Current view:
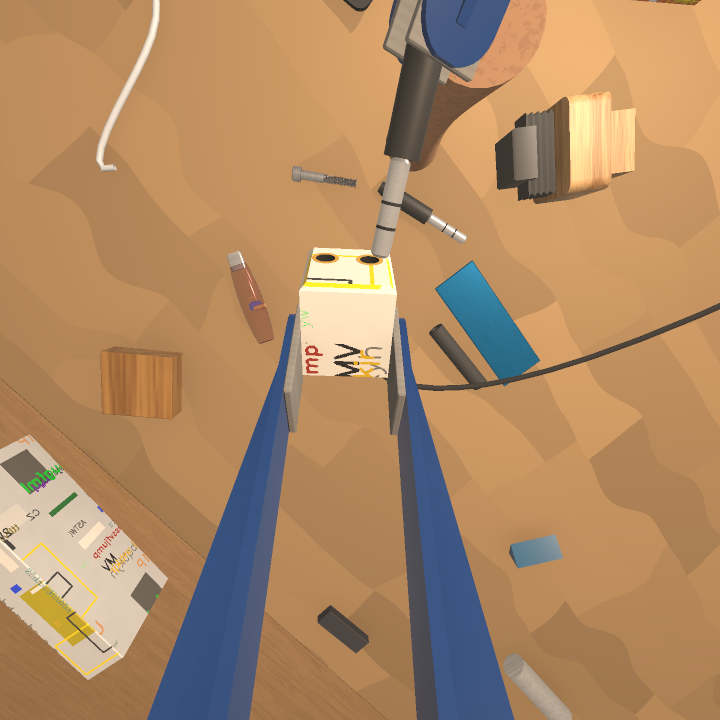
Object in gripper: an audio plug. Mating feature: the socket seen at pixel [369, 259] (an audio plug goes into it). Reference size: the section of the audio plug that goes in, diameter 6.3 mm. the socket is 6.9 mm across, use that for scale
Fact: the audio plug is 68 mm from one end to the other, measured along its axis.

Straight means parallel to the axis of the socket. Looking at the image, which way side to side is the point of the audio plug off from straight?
Left

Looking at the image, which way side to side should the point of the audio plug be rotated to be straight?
Right

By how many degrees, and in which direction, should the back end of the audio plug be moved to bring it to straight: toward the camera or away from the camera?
10.4°, toward the camera

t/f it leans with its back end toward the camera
false

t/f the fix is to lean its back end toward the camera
true

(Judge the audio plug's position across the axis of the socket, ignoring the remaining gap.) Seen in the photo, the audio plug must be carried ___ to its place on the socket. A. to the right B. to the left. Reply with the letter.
B

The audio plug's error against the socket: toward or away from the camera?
Toward

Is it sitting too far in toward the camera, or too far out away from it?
Too far in toward the camera
